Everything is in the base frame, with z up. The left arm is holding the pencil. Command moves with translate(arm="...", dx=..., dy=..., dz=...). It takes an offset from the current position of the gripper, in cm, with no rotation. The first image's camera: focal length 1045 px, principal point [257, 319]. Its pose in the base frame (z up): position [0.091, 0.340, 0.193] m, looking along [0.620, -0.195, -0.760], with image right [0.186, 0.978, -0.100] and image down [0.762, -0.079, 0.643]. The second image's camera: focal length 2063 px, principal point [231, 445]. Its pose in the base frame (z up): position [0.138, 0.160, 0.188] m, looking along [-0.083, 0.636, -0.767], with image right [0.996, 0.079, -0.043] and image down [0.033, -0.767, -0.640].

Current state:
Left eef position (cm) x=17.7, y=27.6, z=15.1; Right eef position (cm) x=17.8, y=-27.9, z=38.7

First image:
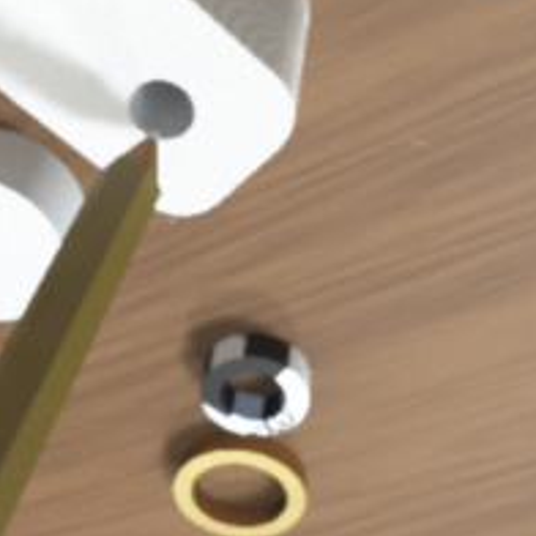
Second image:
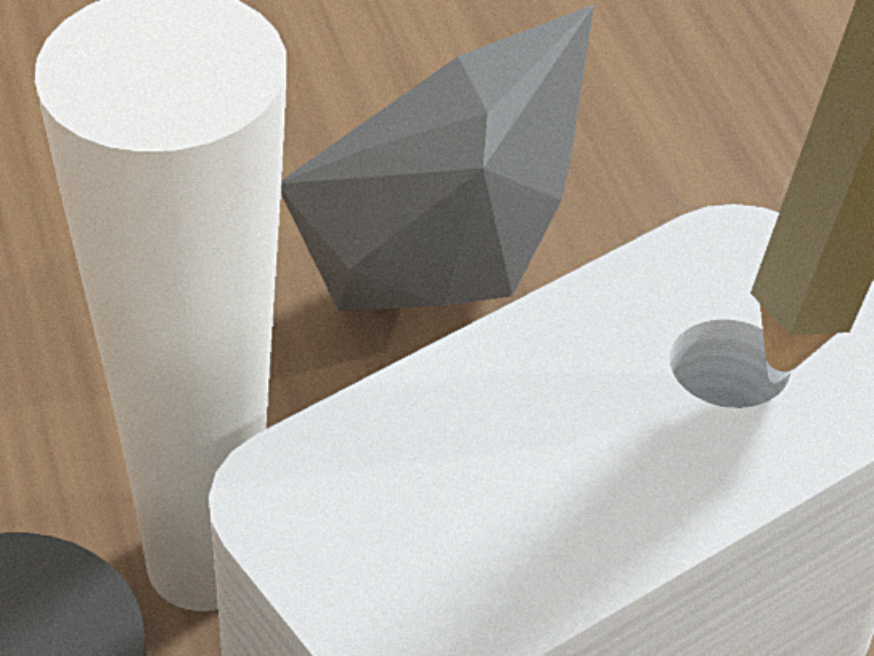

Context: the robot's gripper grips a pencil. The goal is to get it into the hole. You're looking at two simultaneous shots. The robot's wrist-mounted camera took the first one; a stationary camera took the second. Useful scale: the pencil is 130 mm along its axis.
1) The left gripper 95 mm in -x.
translate(arm="left", dx=-9.5, dy=0.0, dz=0.0)
